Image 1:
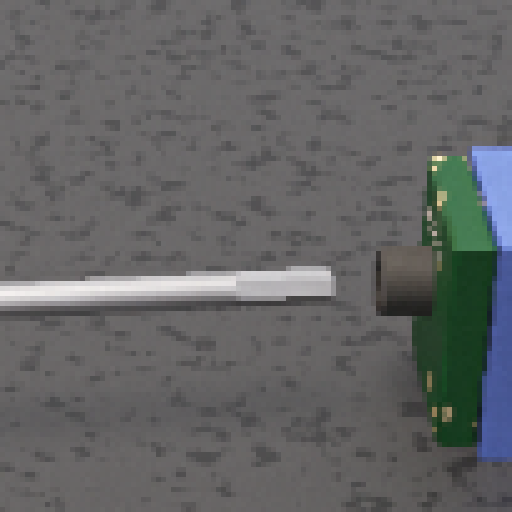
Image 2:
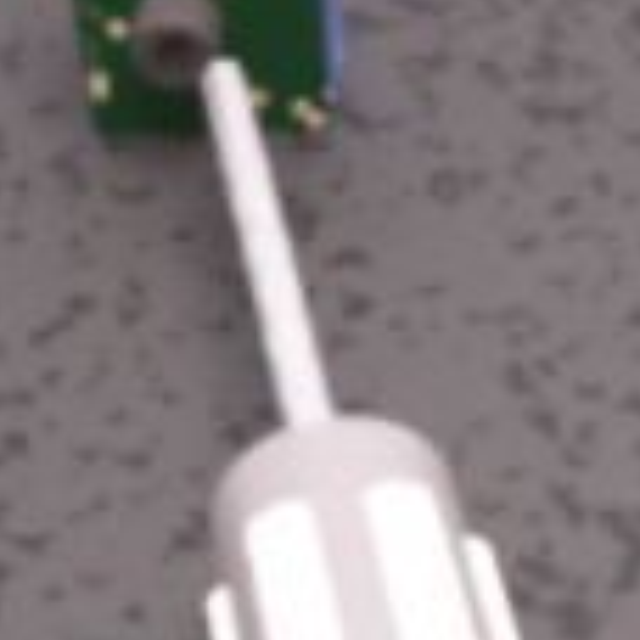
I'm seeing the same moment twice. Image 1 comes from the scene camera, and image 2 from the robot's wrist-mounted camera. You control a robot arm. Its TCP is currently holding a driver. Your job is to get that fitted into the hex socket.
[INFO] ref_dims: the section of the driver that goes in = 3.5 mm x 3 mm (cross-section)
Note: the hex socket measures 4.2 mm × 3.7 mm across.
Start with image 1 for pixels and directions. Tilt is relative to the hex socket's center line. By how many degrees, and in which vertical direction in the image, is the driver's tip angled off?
4.5° up

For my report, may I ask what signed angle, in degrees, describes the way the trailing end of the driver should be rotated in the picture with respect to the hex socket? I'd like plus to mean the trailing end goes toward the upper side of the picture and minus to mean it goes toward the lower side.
+4.5°

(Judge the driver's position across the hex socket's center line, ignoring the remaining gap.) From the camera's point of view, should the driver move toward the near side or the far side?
Toward the far side.

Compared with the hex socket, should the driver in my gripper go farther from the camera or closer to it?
It should go farther from the camera.

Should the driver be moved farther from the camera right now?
Yes

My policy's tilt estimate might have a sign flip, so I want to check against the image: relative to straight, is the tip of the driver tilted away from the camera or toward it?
The tip is tilted away from the camera.

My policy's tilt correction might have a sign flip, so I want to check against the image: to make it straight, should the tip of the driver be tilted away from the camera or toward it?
The tip should be tilted toward the camera.

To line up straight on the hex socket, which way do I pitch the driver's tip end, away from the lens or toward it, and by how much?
Toward the lens, 9.4°
